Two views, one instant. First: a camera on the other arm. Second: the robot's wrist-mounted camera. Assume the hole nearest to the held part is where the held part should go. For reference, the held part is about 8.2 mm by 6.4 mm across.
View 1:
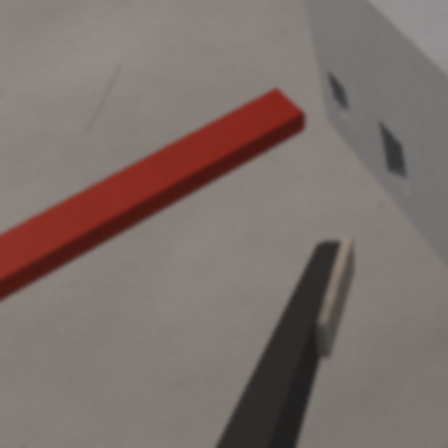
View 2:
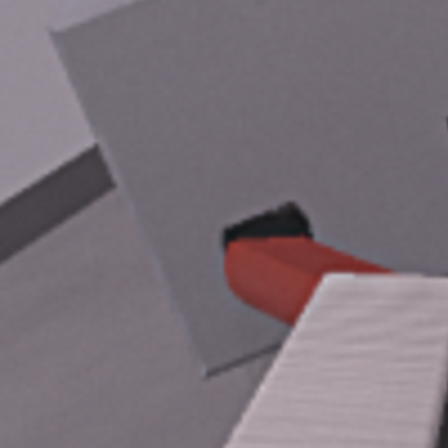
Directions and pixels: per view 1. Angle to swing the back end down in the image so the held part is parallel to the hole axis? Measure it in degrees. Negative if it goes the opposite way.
-10
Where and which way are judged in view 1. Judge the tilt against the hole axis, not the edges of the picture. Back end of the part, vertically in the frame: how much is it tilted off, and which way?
10°, down
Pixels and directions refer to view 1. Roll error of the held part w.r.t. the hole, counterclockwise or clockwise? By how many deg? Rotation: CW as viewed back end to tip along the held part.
clockwise, 23°
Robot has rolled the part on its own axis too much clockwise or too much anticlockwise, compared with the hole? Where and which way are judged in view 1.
clockwise
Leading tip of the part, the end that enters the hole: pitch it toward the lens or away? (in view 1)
Toward the lens
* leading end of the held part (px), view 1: (290, 109)
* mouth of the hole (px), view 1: (338, 93)
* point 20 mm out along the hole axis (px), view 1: (217, 130)
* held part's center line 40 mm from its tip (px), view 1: (69, 229)
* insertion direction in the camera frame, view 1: [0.88, -0.30, 0.36]
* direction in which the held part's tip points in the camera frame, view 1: [0.67, -0.44, 0.60]
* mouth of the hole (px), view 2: (267, 239)
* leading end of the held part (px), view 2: (266, 263)
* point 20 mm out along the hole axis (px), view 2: (262, 299)
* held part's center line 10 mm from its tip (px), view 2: (301, 279)
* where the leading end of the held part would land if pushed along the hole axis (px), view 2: (268, 240)
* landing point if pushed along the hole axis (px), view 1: (338, 94)
